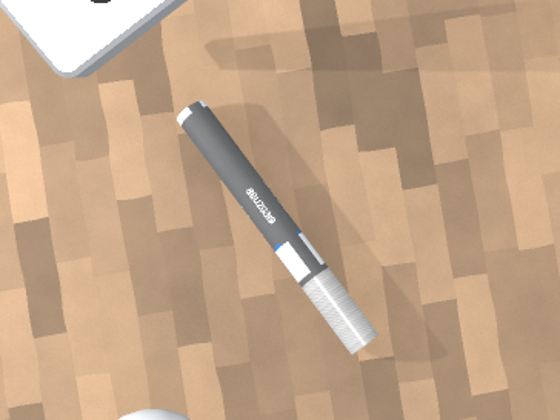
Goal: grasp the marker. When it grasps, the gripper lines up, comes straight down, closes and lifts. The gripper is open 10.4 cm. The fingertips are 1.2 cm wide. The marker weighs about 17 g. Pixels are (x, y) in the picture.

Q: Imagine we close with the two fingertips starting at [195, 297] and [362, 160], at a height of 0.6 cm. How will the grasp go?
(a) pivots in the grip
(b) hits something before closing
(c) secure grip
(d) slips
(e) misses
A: c
